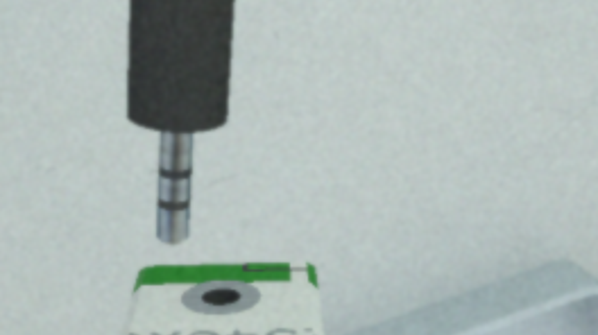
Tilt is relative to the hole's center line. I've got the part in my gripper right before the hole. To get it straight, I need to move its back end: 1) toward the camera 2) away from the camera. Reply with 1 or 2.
2
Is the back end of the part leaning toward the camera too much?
Yes
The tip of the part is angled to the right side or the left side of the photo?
It is angled to the left side.
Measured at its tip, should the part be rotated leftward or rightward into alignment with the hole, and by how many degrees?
Rightward, 5°
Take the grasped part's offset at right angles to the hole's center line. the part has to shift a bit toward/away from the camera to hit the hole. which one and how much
toward, 1.3 mm
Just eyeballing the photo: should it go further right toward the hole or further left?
It should go further right.
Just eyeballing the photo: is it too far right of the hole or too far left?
It's too far left.
